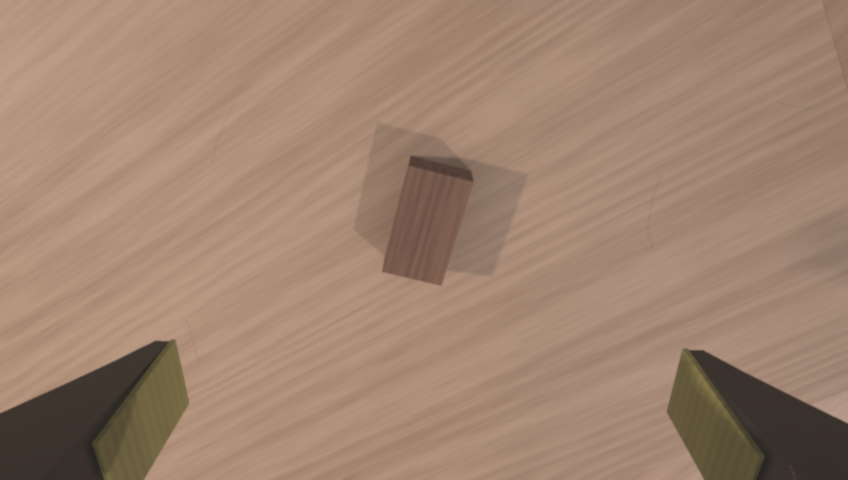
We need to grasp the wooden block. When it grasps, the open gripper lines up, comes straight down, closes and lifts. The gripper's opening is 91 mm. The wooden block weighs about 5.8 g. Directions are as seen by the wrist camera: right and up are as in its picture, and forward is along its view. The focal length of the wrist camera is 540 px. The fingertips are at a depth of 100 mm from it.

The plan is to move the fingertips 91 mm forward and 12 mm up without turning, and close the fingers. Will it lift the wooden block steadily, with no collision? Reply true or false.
true
